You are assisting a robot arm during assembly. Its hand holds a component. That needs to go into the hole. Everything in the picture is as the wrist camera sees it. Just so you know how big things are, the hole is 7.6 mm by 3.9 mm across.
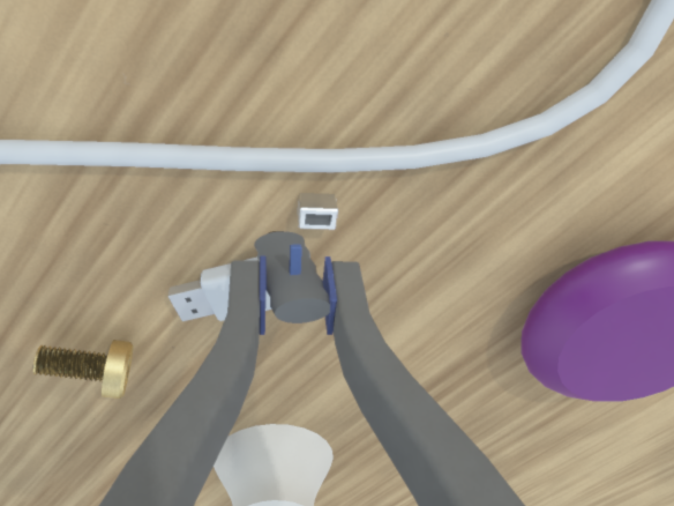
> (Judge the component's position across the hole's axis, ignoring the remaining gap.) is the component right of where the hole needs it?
no
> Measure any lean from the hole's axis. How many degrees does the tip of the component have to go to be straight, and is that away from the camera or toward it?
8.3°, toward the camera
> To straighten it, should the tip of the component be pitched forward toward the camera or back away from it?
The tip should be pitched forward toward the camera.
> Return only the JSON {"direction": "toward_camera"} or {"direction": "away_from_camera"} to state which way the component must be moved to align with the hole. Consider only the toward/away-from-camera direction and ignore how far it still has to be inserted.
{"direction": "away_from_camera"}
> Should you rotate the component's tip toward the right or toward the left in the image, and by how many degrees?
Toward the right, 9.0°
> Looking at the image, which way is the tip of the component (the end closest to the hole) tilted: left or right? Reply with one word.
left
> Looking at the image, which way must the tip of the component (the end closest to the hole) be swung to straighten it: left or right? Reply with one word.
right
